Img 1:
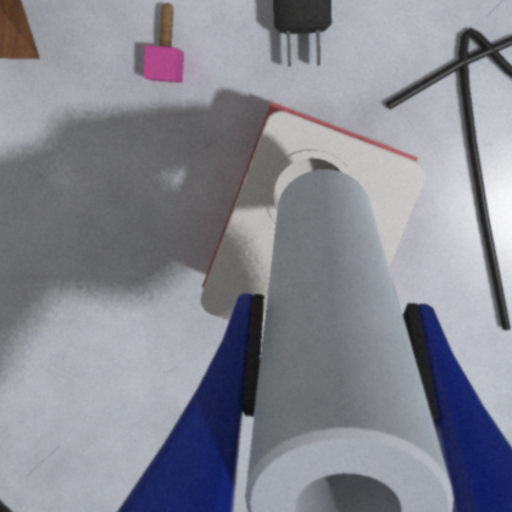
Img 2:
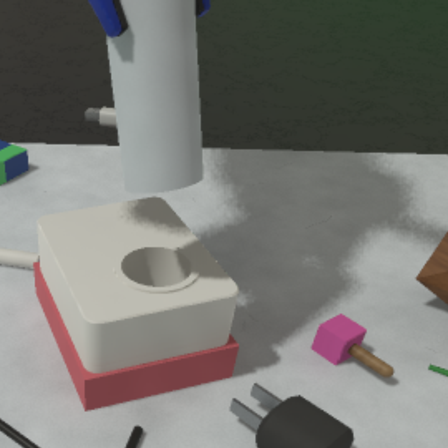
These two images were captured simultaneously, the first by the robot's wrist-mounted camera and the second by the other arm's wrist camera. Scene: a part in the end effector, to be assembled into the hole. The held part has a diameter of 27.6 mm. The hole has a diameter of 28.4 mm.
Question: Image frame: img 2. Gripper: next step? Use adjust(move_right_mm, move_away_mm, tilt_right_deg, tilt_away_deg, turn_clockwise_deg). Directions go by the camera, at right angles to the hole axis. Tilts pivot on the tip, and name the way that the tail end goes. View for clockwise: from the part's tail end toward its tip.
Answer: adjust(0.3, 2.1, 10, -13, 0)
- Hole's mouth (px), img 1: (312, 196)
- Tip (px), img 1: (324, 212)
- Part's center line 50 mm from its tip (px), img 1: (333, 332)
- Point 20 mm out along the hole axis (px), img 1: (315, 206)
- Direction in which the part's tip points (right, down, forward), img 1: [0.06, -0.35, 0.94]
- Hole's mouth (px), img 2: (156, 266)
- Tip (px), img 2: (163, 182)
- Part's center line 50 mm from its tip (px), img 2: (149, 16)
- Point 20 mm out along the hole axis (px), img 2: (160, 220)
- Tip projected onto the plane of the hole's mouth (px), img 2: (155, 268)
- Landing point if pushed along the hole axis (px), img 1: (316, 192)
